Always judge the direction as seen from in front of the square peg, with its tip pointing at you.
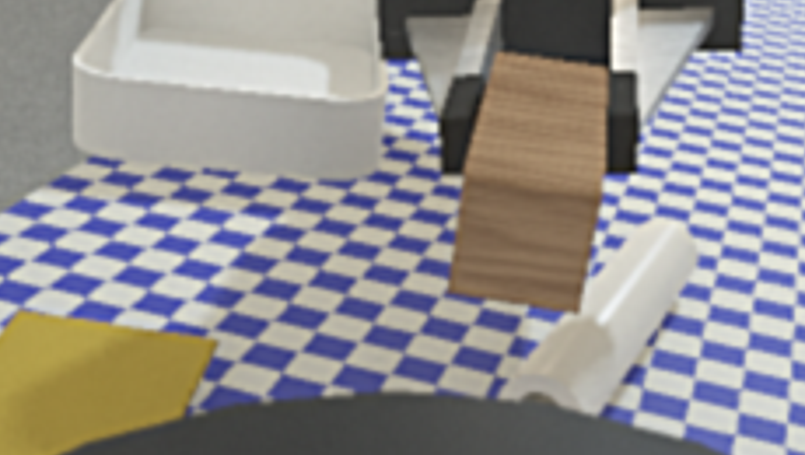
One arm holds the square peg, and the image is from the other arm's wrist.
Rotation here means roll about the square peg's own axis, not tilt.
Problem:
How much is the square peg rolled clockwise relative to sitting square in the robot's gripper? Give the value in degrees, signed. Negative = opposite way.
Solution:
10
